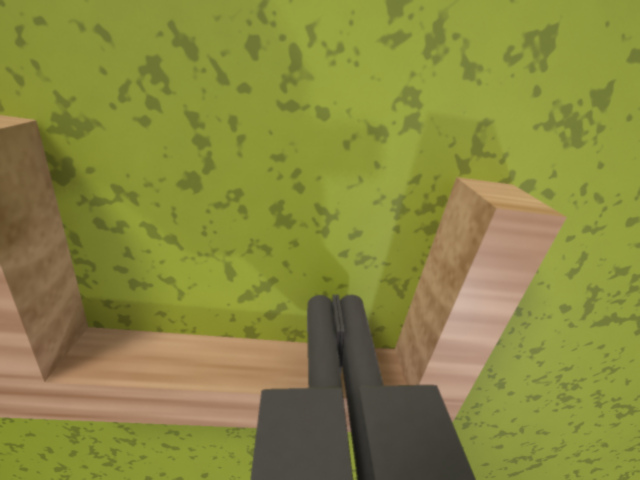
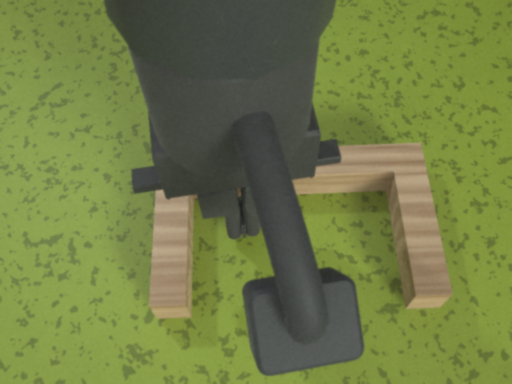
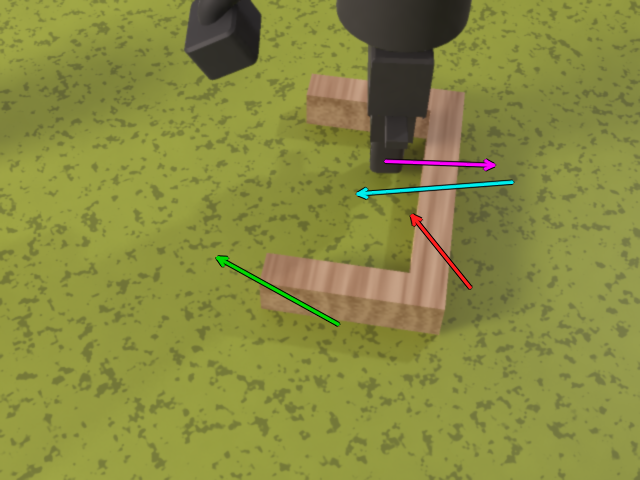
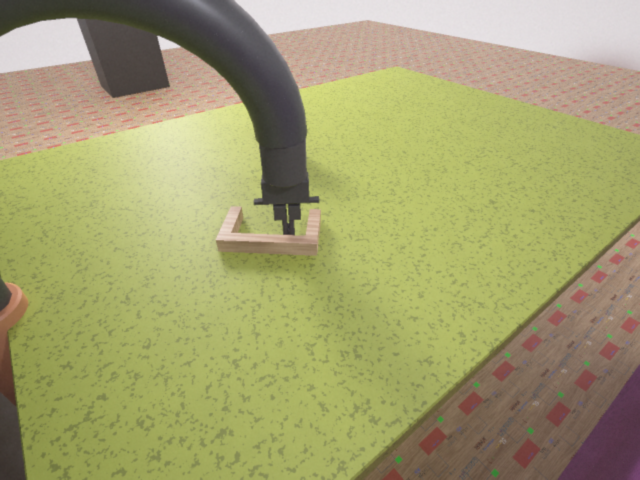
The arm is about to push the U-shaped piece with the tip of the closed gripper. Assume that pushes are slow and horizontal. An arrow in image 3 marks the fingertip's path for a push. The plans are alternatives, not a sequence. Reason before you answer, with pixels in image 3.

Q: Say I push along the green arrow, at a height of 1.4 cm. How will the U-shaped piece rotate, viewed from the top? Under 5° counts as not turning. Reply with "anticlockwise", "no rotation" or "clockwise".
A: Center of mass: (395, 196)
Path: (338, 324) to (218, 258)
Looking along the push, its line passes 8.9 cm left of the center of mass.
Pushing on the left turns it clockwise.
Answer: clockwise

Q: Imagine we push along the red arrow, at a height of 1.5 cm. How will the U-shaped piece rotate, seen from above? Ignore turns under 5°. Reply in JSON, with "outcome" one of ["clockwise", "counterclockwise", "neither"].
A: Center of mass: (395, 196)
Path: (470, 287) to (412, 215)
Looking along the push, its line passes 0.1 cm left of the center of mass.
The fingertip meets that side 51° from head-on, so it slides along it, and the force ends up left of the center of mass.
That turns it clockwise.
Answer: {"outcome": "clockwise"}
